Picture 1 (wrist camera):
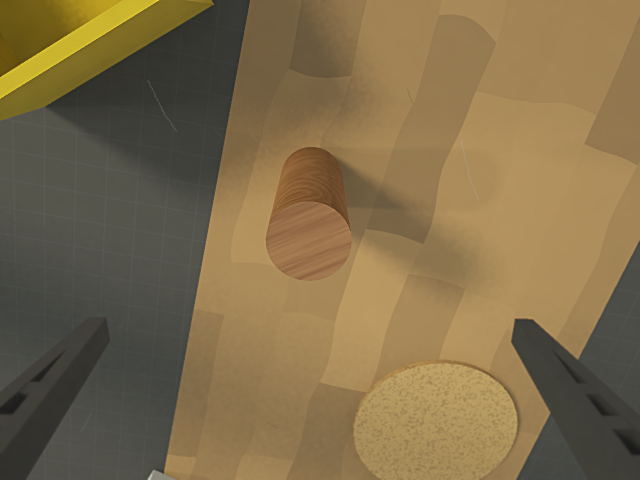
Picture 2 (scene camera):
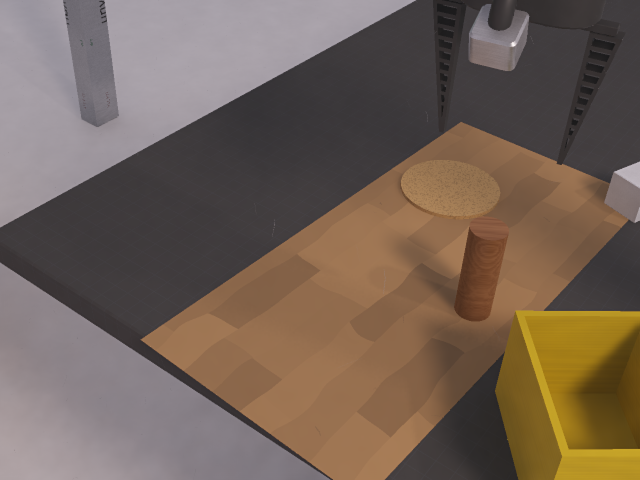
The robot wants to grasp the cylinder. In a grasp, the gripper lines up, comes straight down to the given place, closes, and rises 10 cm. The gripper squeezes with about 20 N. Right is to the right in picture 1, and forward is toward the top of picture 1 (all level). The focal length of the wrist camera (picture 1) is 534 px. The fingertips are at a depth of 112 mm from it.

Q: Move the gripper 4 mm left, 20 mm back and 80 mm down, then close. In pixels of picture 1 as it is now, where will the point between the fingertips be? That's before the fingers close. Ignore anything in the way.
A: [302, 257]

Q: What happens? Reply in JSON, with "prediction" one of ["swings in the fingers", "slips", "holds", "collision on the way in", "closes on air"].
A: {"prediction": "closes on air"}

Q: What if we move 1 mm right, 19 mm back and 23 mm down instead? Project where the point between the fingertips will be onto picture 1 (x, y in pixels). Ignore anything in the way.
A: [318, 343]

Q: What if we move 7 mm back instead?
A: [311, 357]

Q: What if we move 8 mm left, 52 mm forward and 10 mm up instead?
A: [256, 77]

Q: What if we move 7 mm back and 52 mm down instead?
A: [313, 257]
